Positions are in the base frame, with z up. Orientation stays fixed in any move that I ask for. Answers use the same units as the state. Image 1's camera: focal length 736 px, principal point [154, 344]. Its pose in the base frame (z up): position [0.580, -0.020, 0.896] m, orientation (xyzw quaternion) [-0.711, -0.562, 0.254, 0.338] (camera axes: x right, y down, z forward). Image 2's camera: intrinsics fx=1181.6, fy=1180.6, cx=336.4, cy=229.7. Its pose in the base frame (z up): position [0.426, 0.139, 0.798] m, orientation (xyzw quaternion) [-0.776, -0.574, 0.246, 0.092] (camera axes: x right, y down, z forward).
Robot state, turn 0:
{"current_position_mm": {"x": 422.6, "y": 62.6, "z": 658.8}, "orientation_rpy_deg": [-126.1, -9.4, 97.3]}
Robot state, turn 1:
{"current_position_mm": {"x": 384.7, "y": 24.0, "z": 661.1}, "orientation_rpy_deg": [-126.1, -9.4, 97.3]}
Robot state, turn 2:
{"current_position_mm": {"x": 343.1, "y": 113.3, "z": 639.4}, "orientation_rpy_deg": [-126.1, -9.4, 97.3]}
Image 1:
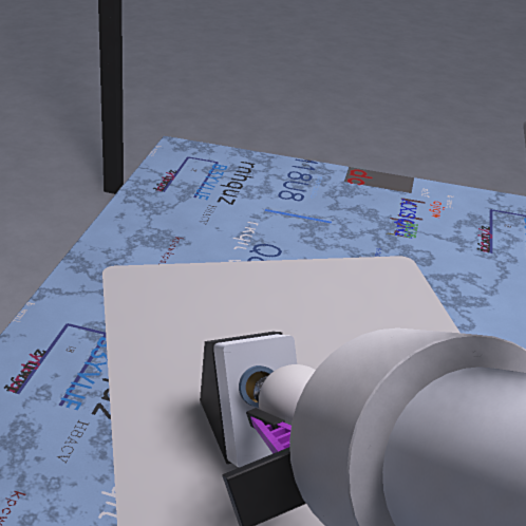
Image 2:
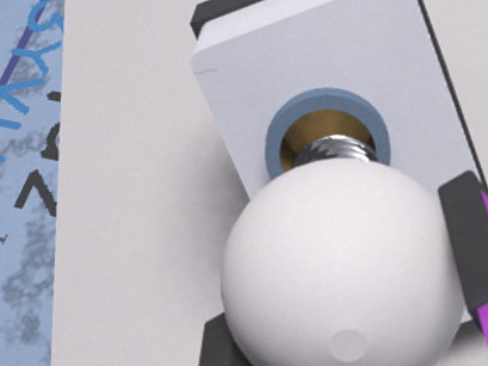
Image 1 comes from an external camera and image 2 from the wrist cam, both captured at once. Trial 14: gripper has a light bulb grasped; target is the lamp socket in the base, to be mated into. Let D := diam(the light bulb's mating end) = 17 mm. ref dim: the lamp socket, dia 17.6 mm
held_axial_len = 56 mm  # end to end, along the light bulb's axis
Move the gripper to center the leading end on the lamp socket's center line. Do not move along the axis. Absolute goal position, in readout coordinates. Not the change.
{"x": 342.0, "y": 112.3, "z": 640.9}
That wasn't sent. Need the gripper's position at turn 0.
{"x": 422.6, "y": 62.6, "z": 658.8}
